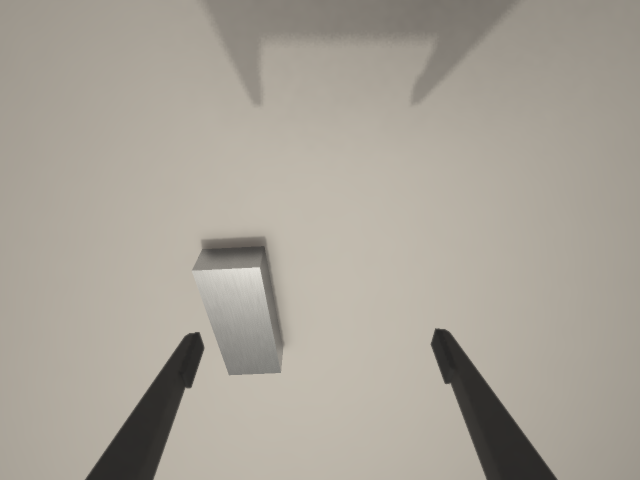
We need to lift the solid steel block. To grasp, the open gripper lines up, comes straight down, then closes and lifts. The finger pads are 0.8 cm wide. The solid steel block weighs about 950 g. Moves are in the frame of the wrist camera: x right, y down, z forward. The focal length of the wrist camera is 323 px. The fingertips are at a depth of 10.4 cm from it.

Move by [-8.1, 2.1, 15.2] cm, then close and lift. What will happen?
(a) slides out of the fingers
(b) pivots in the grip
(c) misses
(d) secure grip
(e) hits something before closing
e

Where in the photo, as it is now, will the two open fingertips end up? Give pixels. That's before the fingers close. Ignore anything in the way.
[169, 306] and [263, 305]

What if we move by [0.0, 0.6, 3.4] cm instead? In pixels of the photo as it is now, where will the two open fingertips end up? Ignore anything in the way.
[231, 330] and [404, 327]

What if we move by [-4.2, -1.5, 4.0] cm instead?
[140, 277] and [306, 275]

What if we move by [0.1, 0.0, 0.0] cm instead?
[206, 338] and [435, 334]

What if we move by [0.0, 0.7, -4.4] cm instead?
[116, 453] and [514, 445]

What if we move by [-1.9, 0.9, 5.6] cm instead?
[204, 322] and [354, 320]

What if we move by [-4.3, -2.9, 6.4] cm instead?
[164, 244] and [307, 243]

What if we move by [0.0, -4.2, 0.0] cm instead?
[202, 208] and [432, 206]
